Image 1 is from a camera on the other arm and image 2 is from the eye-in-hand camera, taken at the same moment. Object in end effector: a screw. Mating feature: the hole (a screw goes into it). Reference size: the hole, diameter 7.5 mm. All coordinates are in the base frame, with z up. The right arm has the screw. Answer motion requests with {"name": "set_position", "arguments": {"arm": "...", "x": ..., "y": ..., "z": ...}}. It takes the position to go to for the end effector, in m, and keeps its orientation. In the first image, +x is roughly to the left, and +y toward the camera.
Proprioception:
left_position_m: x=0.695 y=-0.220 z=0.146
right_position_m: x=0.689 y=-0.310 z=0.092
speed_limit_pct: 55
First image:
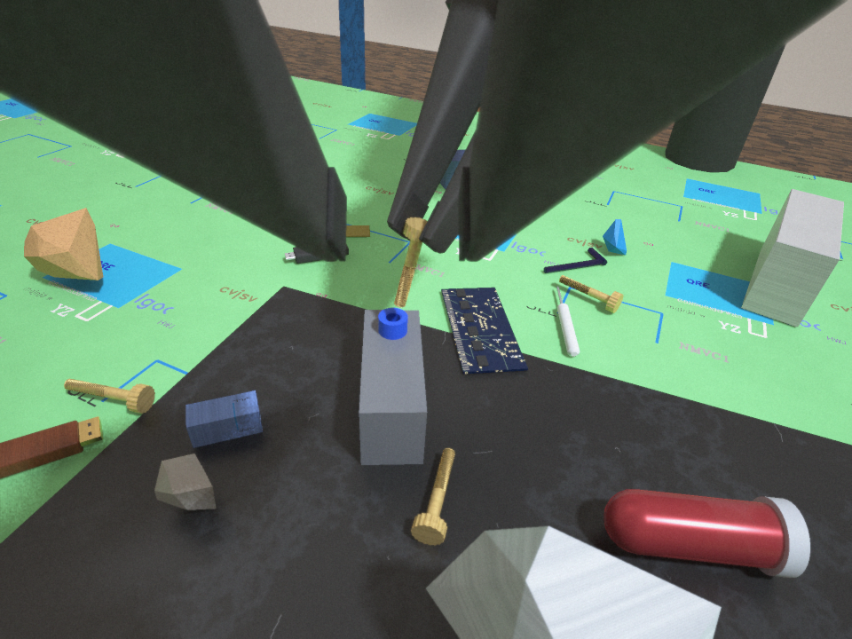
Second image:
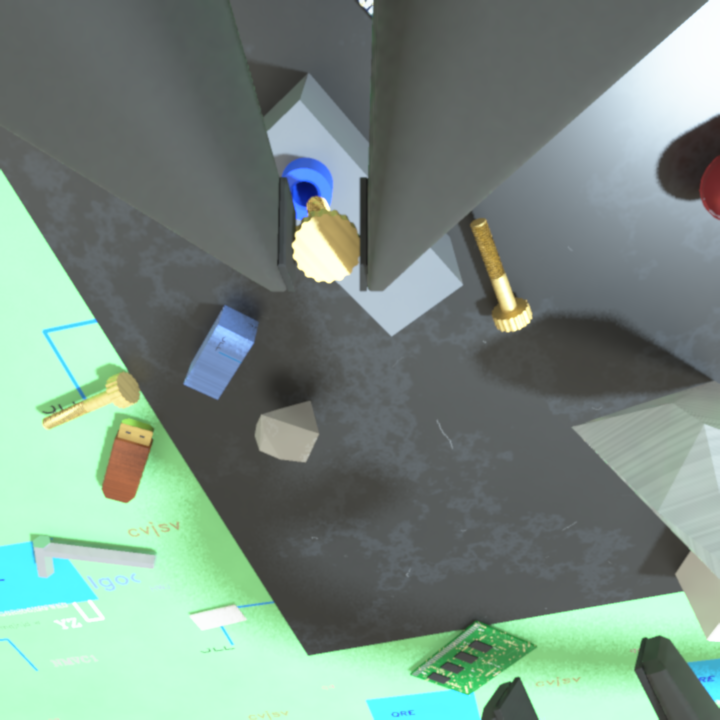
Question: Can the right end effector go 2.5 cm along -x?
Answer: {"name": "set_position", "arguments": {"arm": "right", "x": 0.664, "y": -0.310, "z": 0.092}}
